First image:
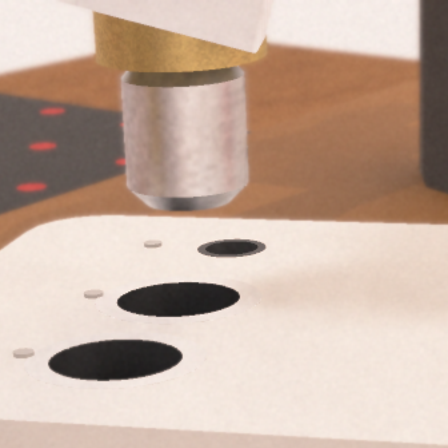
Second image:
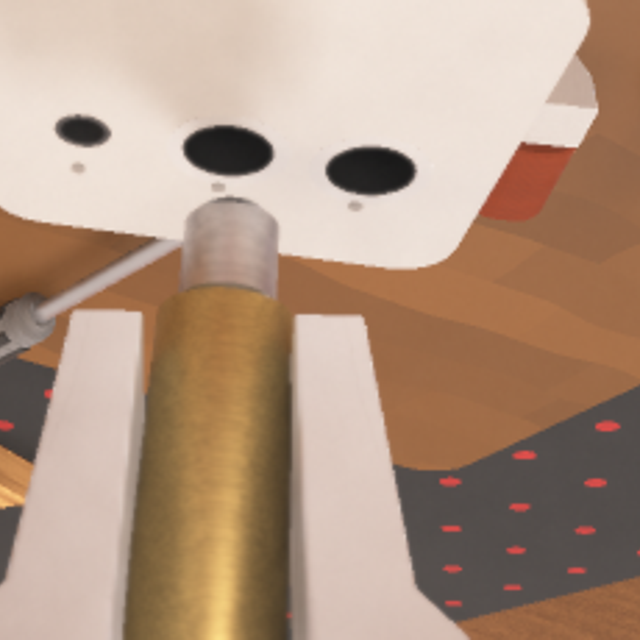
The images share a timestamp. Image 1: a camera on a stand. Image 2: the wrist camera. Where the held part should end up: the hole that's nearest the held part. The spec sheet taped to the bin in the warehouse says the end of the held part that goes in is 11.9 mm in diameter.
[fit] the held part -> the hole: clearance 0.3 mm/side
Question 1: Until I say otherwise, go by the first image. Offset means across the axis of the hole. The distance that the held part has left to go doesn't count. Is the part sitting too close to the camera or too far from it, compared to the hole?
Too close
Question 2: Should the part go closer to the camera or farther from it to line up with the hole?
Farther
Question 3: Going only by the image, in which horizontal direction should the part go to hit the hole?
Leftward
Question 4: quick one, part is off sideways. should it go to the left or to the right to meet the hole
to the left
